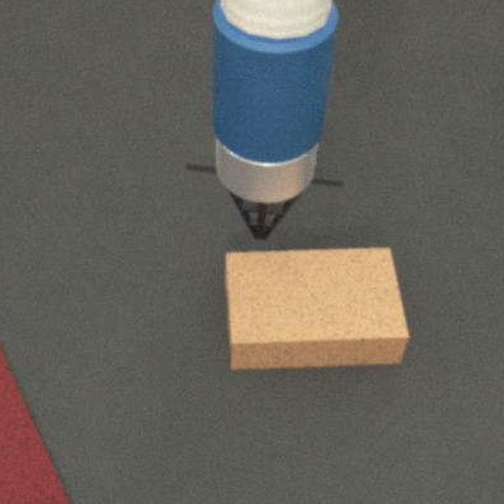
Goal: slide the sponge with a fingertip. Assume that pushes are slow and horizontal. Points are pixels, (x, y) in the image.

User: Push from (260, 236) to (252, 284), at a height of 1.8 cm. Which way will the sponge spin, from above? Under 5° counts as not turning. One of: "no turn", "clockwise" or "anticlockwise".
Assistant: anticlockwise
